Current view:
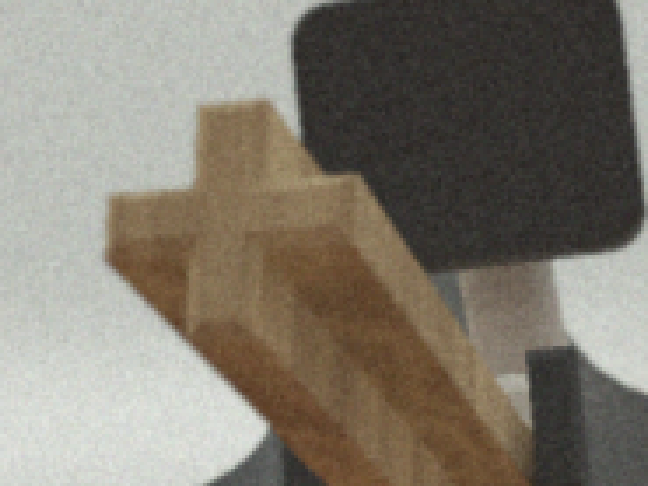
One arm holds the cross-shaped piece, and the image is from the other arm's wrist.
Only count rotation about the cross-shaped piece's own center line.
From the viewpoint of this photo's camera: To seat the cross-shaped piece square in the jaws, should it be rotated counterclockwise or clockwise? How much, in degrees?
5° counterclockwise
